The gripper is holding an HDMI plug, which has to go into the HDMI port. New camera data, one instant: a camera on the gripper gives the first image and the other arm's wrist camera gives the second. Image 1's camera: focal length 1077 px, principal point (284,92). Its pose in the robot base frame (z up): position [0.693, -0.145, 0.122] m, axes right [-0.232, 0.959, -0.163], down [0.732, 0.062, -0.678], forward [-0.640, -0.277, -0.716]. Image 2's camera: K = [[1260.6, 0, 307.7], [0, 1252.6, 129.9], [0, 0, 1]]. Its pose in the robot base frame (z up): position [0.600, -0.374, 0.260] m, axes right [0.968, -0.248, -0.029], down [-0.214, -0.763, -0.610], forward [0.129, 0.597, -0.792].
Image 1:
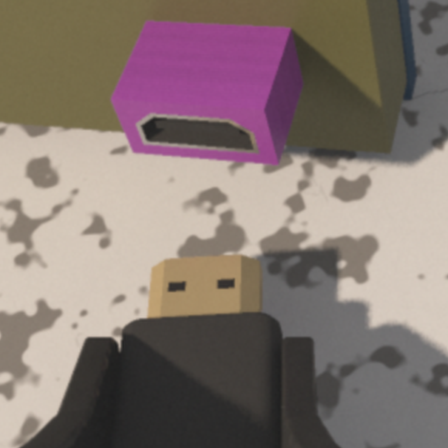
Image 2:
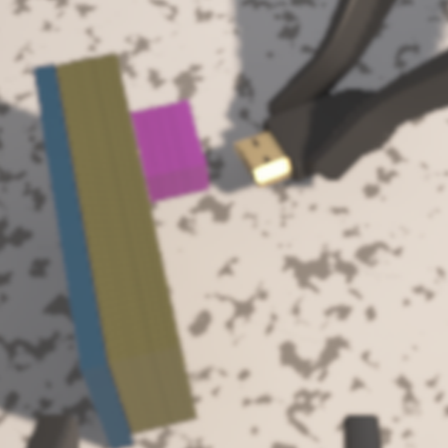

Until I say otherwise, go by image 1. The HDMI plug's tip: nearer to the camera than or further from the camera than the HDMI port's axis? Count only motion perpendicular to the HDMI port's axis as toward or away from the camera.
further

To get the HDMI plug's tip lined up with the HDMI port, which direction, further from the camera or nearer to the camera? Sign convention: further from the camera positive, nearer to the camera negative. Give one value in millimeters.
-11.8

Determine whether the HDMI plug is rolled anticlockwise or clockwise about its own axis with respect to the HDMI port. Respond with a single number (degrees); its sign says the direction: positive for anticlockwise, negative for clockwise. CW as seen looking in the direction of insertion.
-3

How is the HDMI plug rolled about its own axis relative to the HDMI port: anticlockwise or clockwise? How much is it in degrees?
3° clockwise

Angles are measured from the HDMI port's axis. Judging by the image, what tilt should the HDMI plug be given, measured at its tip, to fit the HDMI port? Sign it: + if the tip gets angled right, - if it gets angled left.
13°

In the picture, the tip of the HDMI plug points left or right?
left
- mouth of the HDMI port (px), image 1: (195,132)
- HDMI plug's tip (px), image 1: (206,264)
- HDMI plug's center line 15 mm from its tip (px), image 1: (200,374)
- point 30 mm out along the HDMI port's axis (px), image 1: (115,343)
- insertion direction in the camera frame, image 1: [0.23, -0.73, 0.64]
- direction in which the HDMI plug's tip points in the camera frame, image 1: [0.00, -0.77, 0.64]
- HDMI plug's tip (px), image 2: (245,163)
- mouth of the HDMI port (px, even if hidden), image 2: (199,144)
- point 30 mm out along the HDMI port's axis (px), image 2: (323,117)
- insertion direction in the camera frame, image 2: [-0.97, 0.21, -0.13]
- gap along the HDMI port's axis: 10.5 mm
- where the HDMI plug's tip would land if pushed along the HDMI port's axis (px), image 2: (204,172)
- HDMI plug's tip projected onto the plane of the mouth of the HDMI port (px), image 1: (227,199)
